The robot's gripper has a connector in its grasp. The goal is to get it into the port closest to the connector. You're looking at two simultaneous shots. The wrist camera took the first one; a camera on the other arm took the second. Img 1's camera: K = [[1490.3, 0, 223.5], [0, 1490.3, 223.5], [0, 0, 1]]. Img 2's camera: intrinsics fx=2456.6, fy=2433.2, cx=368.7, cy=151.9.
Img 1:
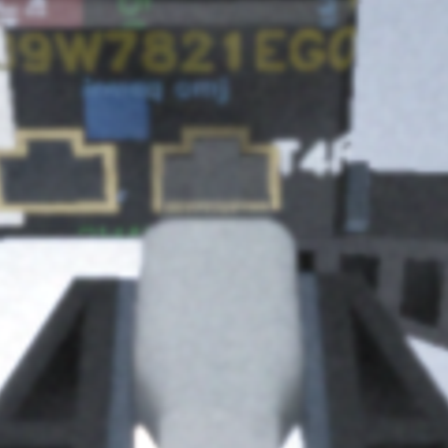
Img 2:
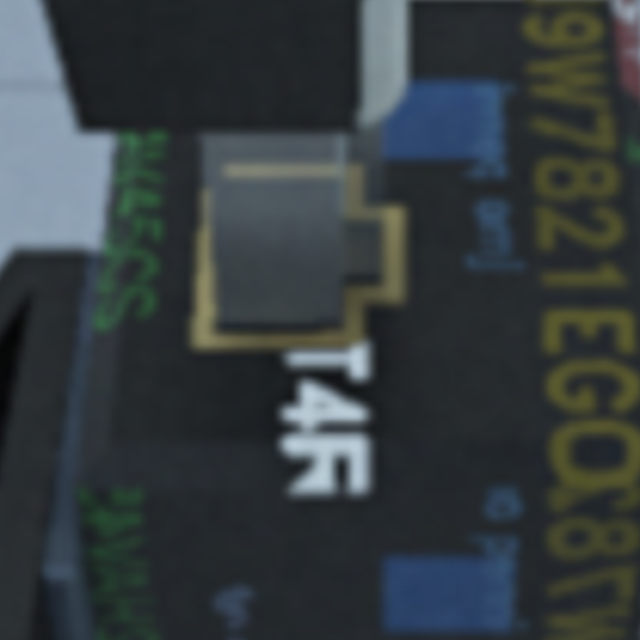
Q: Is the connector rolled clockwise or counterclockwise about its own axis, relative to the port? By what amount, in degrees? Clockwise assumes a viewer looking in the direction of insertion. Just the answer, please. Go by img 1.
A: 0 degrees
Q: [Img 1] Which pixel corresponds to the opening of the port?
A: (216, 178)
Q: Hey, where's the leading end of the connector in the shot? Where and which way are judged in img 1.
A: (215, 180)
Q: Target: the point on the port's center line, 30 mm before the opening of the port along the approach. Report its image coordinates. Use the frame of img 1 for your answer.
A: (218, 364)
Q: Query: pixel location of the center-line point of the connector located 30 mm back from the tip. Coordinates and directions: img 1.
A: (218, 368)
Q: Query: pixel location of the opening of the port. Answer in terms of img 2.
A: (281, 253)
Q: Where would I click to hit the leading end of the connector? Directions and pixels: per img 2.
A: (282, 245)
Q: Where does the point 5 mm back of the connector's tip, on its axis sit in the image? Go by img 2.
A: (278, 179)
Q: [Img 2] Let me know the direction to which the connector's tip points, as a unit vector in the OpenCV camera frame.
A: [0.01, 0.72, 0.69]
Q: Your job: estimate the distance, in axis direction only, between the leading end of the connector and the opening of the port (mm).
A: 1 mm
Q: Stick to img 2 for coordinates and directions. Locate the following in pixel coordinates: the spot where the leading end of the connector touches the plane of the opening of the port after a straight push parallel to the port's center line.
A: (282, 252)
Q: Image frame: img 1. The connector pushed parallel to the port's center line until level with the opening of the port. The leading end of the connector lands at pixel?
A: (215, 177)
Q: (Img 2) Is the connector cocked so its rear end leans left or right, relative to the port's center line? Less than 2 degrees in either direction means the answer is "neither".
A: neither
